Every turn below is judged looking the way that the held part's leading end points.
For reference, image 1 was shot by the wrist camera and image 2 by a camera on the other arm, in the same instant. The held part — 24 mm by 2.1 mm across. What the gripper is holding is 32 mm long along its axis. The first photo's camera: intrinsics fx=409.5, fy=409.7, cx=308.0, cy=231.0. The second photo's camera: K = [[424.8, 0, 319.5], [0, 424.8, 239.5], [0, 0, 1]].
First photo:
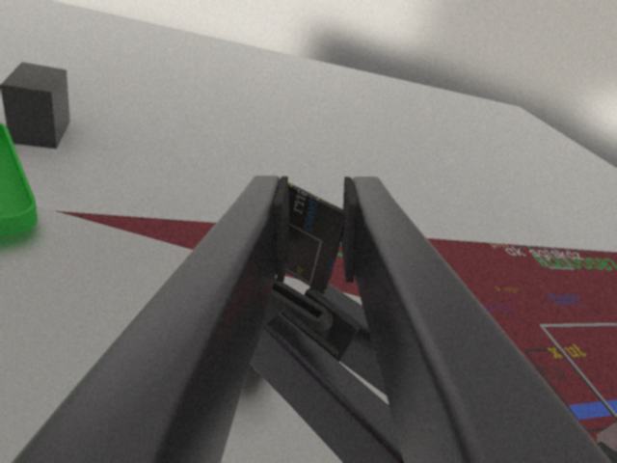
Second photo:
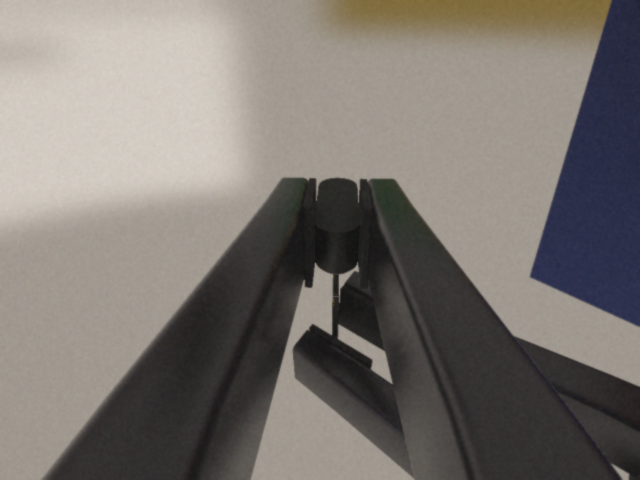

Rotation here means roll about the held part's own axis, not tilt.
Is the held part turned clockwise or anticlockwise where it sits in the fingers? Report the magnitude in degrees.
clockwise, 33°
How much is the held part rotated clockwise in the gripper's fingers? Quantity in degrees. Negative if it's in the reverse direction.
33
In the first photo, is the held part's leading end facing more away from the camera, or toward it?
away
